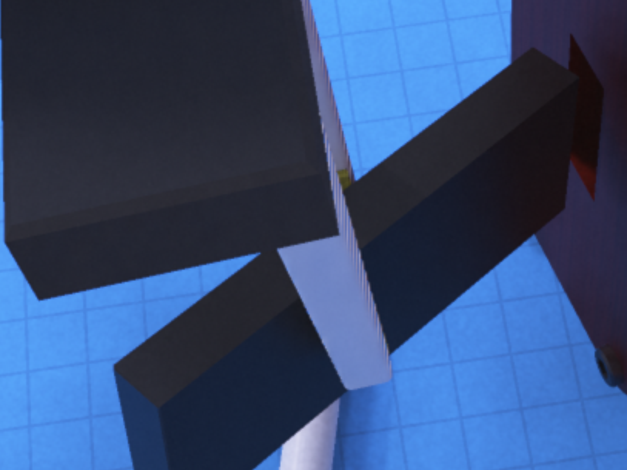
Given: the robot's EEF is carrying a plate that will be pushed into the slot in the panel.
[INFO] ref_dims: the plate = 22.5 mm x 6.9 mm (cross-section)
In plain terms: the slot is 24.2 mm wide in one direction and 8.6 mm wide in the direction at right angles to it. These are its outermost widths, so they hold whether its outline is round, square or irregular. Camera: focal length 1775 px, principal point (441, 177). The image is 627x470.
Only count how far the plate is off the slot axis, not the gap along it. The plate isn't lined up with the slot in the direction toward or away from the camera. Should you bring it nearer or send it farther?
Nearer
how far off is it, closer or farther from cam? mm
farther, 1 mm
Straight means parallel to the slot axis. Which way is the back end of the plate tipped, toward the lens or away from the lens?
Toward the lens
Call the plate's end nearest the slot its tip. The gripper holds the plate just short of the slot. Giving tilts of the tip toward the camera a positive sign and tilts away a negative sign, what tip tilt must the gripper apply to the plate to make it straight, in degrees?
+20°
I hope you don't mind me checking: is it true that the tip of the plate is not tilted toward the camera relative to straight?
Yes
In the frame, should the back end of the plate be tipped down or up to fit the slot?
up
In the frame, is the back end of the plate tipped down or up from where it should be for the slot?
down
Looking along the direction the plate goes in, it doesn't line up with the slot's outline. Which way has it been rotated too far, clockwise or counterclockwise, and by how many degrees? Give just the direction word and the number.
counterclockwise 7
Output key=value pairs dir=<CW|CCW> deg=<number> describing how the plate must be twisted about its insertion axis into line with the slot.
dir=CW deg=7
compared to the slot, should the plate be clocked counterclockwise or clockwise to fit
clockwise
